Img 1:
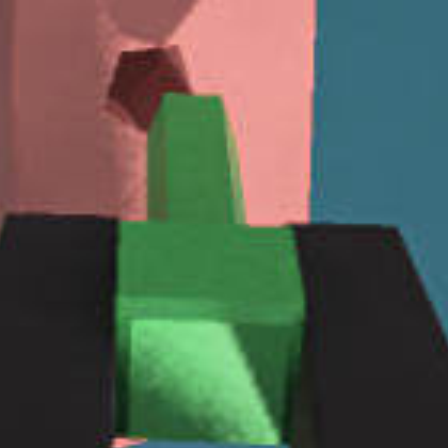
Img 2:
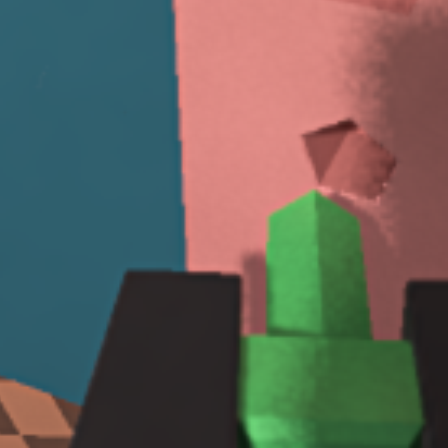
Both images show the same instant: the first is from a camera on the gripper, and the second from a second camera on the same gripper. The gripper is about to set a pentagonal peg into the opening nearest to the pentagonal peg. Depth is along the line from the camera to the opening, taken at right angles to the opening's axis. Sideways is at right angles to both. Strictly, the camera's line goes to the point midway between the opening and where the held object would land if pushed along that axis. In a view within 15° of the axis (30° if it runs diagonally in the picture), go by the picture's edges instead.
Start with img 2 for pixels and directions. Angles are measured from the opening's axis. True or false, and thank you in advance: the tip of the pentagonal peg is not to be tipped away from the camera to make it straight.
True

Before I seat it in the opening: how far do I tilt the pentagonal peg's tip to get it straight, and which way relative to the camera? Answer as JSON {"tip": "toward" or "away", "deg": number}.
{"tip": "toward", "deg": 15.9}

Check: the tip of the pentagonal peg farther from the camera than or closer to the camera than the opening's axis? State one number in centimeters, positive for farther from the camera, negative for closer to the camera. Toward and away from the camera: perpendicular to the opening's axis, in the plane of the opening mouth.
0.01

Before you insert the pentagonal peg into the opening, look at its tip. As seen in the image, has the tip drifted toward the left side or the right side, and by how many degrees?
The left side, 17.2 degrees

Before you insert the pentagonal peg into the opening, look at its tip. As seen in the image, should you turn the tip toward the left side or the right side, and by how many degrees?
The right side, 17.2 degrees
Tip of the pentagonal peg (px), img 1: (191, 127)
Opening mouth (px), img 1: (150, 89)
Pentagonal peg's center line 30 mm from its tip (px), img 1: (206, 363)
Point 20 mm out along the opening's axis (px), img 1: (237, 172)
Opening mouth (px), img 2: (348, 162)
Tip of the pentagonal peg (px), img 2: (312, 230)
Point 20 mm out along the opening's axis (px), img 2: (274, 303)
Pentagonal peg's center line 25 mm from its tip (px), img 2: (323, 428)
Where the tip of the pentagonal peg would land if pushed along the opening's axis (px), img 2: (347, 162)
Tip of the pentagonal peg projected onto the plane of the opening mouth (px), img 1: (150, 88)
